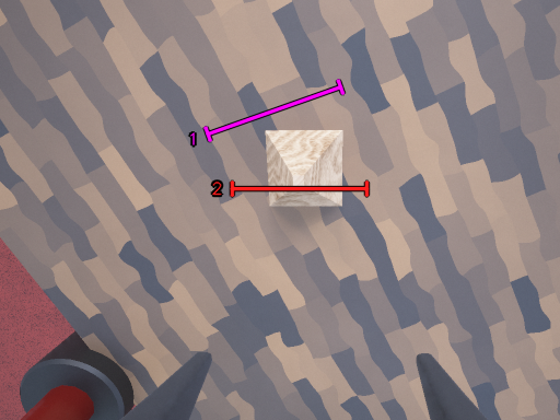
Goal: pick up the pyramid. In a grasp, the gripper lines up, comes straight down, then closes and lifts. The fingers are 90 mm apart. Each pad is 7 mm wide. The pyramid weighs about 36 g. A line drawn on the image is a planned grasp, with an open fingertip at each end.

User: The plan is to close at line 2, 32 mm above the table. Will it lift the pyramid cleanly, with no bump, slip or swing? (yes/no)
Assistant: yes
